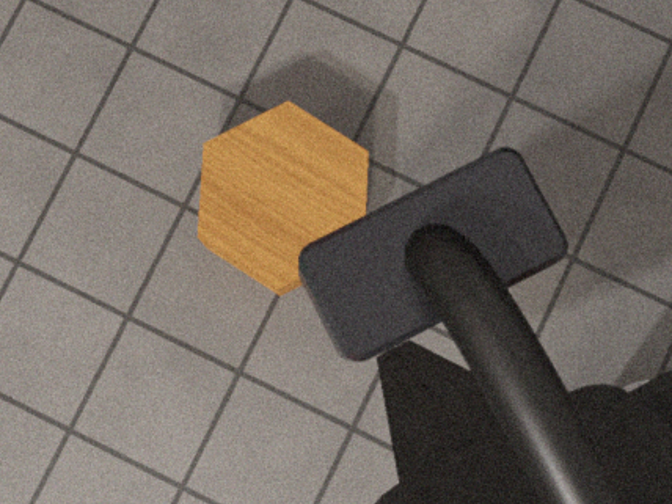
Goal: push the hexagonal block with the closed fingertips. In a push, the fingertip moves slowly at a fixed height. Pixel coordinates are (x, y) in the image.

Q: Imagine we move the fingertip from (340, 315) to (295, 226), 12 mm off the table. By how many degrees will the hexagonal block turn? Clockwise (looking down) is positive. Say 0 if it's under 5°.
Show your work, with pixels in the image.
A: In the image, it goes mostly up.
The center of mass is at (284, 202).
The push's line passes through the center of mass.
Pushing up, through the center of mass, slides it with almost no turn.
Answer: 0
